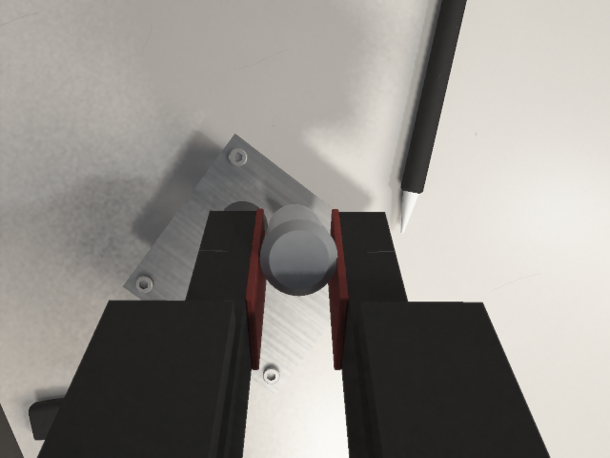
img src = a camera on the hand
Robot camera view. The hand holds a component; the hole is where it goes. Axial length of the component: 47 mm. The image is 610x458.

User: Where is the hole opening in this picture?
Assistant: [242, 226]

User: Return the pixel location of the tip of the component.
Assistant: [294, 230]

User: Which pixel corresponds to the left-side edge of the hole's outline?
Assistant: [217, 226]

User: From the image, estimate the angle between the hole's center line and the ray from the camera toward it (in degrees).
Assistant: 10°

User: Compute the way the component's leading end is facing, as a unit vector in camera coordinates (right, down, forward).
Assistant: [-0.04, -0.13, 0.99]

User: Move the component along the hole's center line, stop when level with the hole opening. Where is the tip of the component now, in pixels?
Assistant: [294, 225]

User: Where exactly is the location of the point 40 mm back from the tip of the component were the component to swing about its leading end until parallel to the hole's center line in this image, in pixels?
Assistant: [292, 252]

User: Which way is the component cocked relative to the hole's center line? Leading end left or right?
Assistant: left
